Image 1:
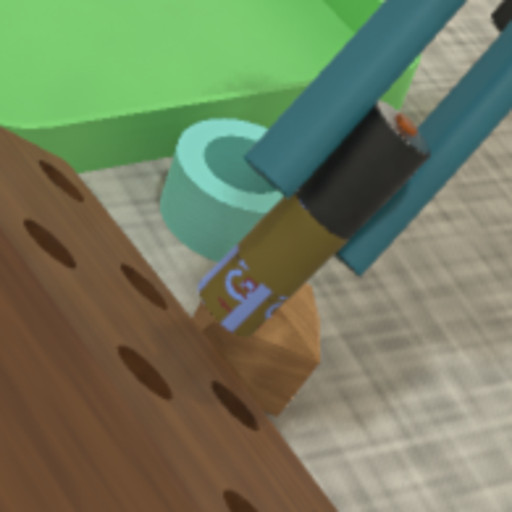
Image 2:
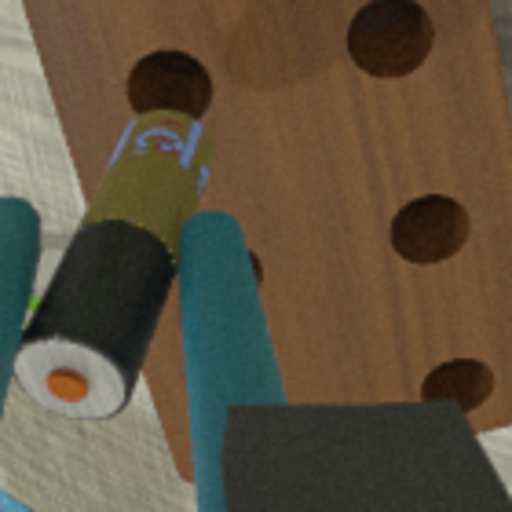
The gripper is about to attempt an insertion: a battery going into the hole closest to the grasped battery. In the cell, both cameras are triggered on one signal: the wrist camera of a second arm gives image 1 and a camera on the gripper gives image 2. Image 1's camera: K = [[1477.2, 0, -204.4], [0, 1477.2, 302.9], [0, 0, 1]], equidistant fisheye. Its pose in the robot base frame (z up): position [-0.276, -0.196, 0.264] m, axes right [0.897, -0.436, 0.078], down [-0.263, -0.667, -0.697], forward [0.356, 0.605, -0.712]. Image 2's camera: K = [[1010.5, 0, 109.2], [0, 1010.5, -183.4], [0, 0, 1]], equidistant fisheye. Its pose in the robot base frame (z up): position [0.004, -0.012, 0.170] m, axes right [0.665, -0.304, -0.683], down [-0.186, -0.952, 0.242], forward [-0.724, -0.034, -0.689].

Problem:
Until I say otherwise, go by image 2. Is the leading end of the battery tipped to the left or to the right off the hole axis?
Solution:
right
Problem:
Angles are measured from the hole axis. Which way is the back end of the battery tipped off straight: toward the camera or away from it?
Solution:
The back end is tipped away from the camera.
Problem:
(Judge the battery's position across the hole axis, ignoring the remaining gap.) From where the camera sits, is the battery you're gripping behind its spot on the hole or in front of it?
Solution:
Behind
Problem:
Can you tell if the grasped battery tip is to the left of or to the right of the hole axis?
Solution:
right
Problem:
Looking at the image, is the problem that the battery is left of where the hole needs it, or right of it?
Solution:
It's right of it.
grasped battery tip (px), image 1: (224, 309)
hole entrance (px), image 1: (145, 372)
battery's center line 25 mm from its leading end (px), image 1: (312, 221)
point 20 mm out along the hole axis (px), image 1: (215, 300)
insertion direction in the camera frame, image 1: [-0.60, 0.70, 0.38]
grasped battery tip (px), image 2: (169, 148)
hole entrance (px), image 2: (169, 89)
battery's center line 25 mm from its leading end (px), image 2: (127, 249)
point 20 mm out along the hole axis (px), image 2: (156, 138)
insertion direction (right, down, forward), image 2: [0.15, -0.11, 0.98]
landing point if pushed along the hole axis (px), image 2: (180, 99)
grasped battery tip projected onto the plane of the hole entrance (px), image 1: (154, 381)
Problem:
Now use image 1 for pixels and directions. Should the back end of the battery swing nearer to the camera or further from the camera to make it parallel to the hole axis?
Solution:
further
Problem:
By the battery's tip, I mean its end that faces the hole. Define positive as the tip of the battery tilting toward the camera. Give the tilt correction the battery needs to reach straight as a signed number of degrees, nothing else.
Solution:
11
